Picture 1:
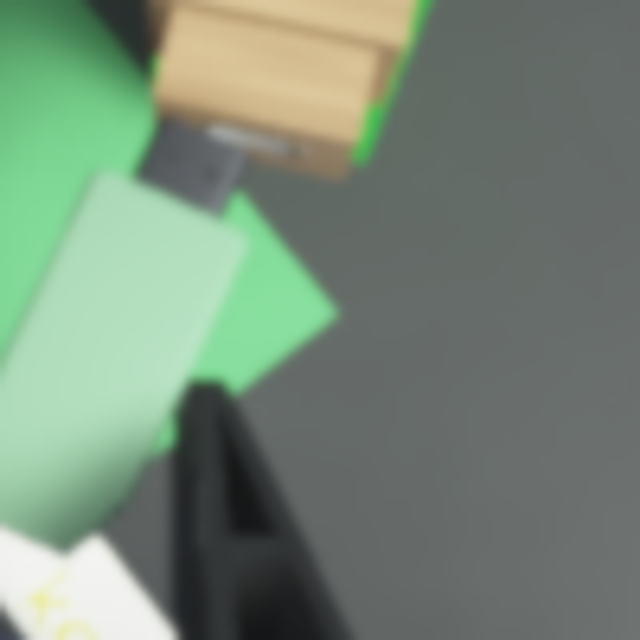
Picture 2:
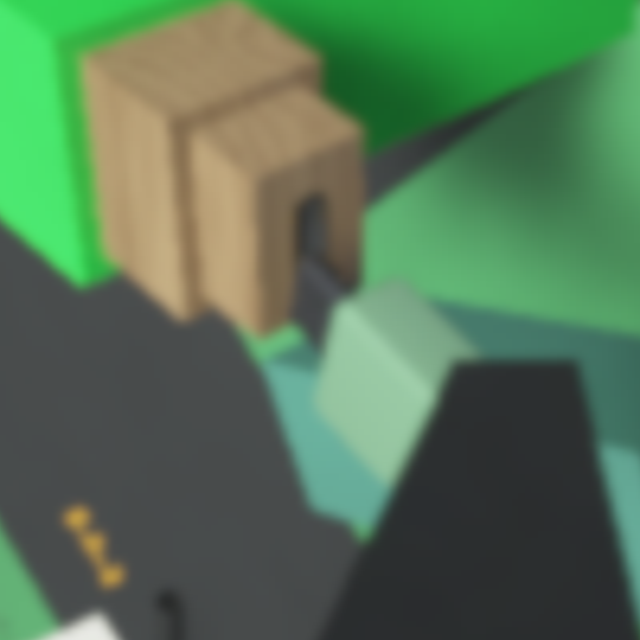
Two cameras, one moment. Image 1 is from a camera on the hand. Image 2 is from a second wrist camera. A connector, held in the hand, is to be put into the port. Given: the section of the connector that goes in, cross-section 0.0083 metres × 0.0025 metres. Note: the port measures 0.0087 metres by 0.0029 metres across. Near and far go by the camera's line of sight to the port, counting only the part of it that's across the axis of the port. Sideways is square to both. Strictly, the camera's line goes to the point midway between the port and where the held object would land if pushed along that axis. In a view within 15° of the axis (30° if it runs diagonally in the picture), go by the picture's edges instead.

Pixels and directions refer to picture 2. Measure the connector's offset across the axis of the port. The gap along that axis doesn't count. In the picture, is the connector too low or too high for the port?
It's too low in the picture.
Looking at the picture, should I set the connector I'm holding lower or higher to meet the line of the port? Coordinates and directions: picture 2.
higher
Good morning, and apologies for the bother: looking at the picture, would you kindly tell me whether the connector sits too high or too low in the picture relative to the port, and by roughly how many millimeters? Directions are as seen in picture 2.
Too low, by 4 mm
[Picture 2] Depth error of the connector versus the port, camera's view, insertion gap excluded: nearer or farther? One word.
farther
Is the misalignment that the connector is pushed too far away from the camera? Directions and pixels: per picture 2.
Yes
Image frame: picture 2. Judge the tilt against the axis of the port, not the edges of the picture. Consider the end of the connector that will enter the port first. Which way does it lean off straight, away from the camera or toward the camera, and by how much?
Toward the camera, 10°
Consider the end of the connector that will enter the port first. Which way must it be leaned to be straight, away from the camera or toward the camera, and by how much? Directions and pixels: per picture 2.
Away from the camera, 10°
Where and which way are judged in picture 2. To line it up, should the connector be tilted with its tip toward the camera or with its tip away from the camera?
Tilt it 10° with its tip away from the camera.
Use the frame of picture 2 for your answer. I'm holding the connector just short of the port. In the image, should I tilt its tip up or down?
Down
